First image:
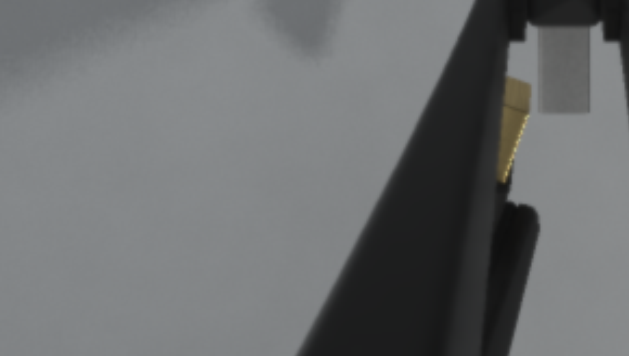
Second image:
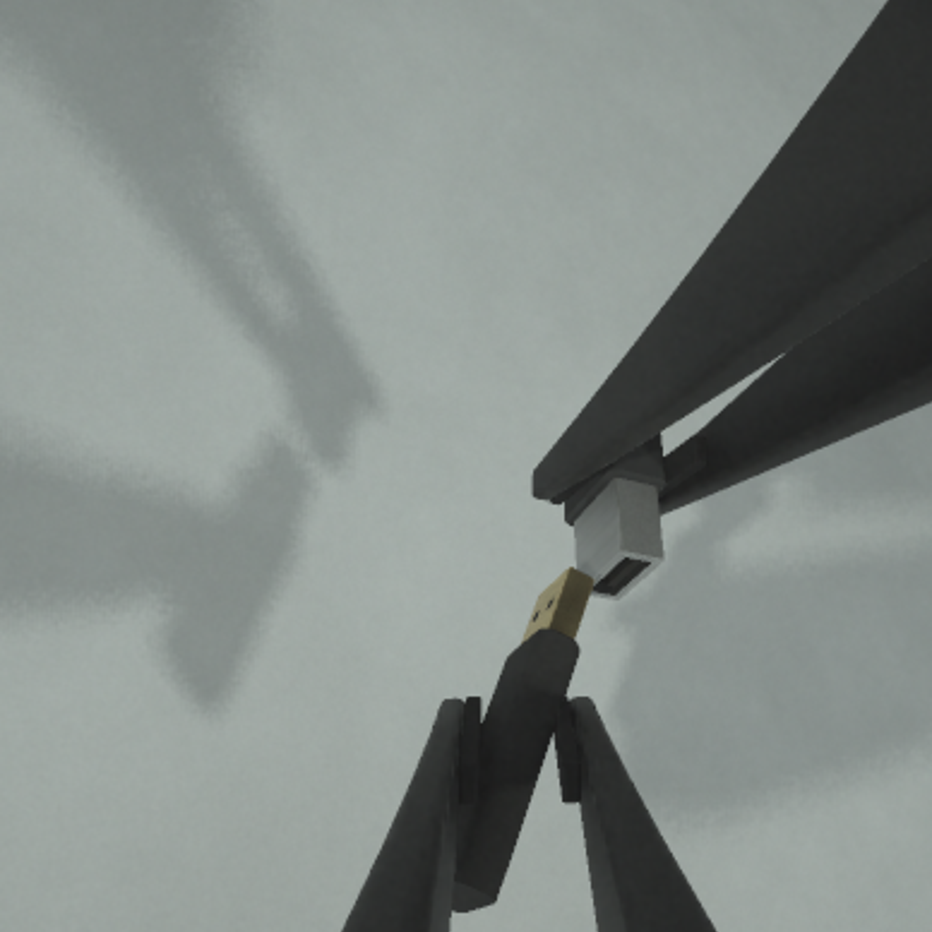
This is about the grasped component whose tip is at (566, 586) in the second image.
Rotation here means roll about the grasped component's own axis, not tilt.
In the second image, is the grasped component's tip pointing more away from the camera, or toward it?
Away

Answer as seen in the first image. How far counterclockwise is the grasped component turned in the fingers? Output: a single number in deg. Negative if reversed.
24

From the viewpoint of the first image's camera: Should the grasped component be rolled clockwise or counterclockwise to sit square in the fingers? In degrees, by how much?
Clockwise, 24°
